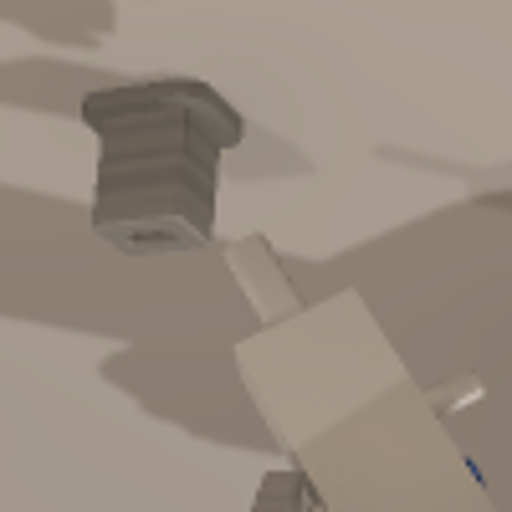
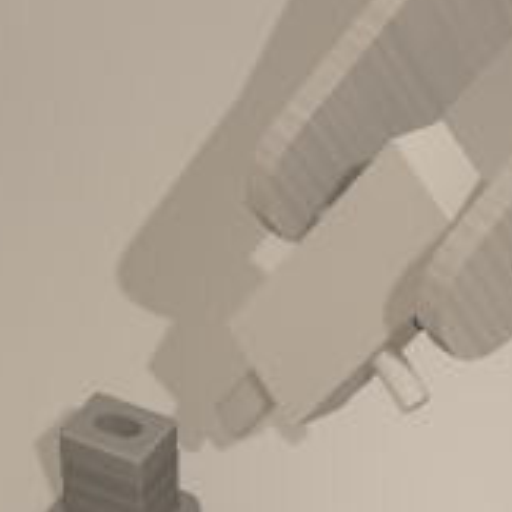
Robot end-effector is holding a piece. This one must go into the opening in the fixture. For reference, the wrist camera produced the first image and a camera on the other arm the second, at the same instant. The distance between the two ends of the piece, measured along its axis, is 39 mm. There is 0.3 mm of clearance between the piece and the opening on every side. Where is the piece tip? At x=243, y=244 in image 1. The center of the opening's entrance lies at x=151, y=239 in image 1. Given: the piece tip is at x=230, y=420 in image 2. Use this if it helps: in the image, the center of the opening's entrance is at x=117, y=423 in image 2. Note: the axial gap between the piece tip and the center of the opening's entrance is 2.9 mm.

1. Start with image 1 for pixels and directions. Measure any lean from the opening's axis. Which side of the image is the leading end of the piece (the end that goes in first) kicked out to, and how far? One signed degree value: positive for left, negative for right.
29°

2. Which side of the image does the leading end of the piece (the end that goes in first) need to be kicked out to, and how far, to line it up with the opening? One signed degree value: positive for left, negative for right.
-29°

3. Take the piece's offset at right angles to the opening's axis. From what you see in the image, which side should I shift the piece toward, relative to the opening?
The left

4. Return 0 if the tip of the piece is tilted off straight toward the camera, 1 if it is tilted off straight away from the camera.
1

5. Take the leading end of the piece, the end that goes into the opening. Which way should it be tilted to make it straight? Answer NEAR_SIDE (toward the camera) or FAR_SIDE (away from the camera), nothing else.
NEAR_SIDE

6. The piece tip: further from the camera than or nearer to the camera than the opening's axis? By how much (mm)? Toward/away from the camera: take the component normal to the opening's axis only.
Nearer, 7.3 mm

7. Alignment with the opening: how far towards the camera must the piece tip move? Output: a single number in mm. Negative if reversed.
-7.3
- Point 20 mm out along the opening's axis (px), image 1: x=130, y=450
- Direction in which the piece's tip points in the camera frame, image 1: [-0.49, -0.71, 0.50]
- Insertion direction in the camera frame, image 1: [0.03, -0.91, 0.41]
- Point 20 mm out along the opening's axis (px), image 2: x=108, y=251
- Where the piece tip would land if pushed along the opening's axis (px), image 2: x=230, y=444
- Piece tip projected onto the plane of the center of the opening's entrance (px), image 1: x=245, y=214

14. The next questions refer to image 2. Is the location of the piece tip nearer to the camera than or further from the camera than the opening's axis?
Nearer

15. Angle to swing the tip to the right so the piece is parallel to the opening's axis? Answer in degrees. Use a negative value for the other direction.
26

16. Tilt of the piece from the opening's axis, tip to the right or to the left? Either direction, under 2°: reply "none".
Left
